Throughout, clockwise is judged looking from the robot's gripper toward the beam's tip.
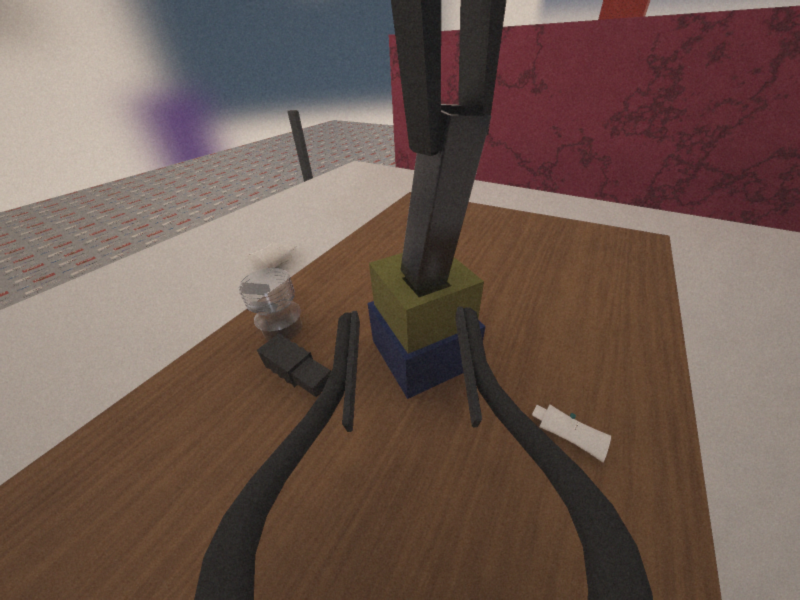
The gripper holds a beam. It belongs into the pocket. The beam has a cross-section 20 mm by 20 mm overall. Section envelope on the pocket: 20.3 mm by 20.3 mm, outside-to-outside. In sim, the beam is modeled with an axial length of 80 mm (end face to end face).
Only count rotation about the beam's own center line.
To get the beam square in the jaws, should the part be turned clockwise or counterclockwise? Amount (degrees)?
Counterclockwise, 13°
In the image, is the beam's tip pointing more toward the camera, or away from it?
Away
